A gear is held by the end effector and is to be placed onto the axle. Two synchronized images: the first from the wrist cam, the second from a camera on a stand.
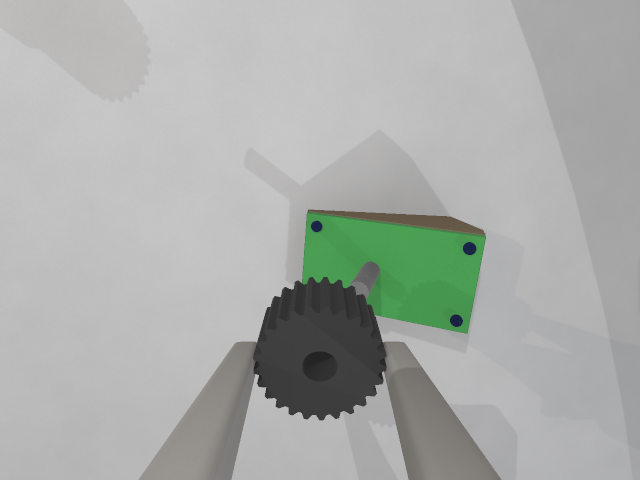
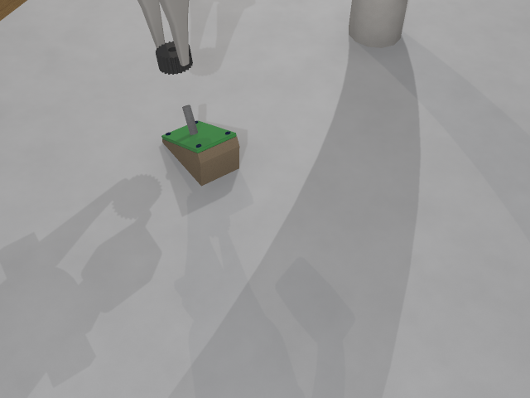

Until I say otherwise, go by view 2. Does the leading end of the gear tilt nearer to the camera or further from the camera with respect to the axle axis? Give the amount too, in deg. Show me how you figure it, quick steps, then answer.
If it were straight, the gear would be seen about 78° from end-on
It's seen about 60° from end-on
Its back end leans 78 - 60 = 18° nearer to the camera, so its leading end points further from the camera
Answer: 18° further
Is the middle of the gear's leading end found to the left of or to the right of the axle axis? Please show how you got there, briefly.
Leading end at [175, 65], axle at [186, 106]
Gap along the axis ≈ 39.8 mm
Pushed straight on, it lands at [187, 105]
Its miss has a component of 1.4 px to the right
Scale that way ≈ 1.03 px/mm
Offset = 1.4 / 1.03 = 1.4 mm
Answer: right
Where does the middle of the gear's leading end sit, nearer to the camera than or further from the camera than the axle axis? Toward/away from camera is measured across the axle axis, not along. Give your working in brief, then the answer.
View 2: leading end at [175, 65], axle at [186, 106]
View 1: leading end at [319, 329], axle at [358, 291]
Let g be the gap along the axis, d the offset away from view 2's camera, and s the offset to the right in view 2
s ≈ 1.3 mm
In view 2 it looks 39.4 mm out along the axis: 0.96 g + 0.27 d = 39.4
In view 1 it looks -3.9 mm across the axis (right is positive): -1.0 d + 0.01 s = -3.9
Solving: g = 39.9 mm, d = 3.9 mm
Answer: further
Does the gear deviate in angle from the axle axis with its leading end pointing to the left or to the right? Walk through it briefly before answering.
Leading end at [175, 65]
10 mm back along its center line: [174, 56]
If it were straight, that would be at [173, 55]
The difference has a component of 0.7 px to the right
At about 1.07 px/mm, that's 0.7 / 1.07 = 0.7 mm
Its back end leans asin(0.7 / 10) = 4° that way, so its leading end points to the left
Answer: left
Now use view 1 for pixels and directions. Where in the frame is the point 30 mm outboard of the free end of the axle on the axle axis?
[338, 325]
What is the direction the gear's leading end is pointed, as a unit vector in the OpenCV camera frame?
[0.00, -0.31, 0.95]
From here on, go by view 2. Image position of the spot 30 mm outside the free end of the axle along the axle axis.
[177, 76]
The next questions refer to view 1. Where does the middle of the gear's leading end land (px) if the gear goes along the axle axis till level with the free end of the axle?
[351, 283]
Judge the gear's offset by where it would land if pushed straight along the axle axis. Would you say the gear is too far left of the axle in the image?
Yes
